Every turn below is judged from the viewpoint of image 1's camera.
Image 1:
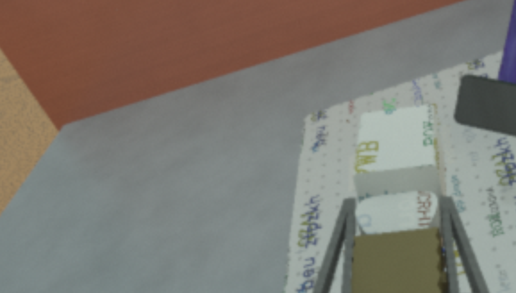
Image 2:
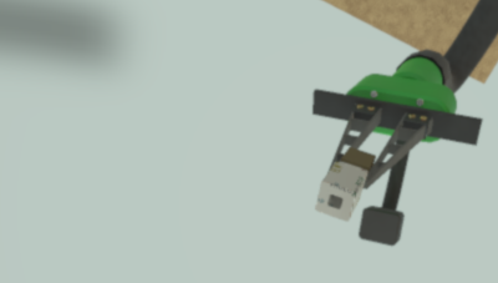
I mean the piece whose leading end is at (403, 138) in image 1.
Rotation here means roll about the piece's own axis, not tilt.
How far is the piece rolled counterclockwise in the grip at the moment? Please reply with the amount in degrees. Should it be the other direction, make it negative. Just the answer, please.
+9

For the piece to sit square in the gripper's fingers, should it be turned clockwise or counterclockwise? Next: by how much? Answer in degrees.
9 degrees clockwise
